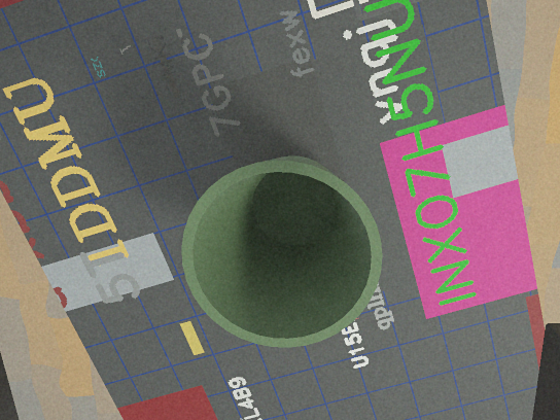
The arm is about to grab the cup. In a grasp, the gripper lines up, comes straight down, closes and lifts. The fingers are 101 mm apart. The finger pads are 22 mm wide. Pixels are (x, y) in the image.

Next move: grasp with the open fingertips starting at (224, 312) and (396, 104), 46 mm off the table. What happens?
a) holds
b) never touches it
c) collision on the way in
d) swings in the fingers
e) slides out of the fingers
a
